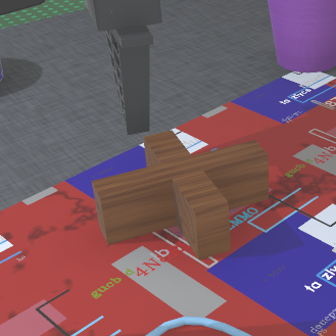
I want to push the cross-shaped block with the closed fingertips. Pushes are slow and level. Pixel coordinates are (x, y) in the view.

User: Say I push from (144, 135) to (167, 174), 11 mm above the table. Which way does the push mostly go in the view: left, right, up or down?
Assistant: down

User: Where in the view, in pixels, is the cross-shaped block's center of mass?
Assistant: (184, 190)

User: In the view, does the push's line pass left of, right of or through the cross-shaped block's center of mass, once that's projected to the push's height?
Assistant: Through it

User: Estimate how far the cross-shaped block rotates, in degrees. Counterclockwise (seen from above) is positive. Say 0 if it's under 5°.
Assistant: 0
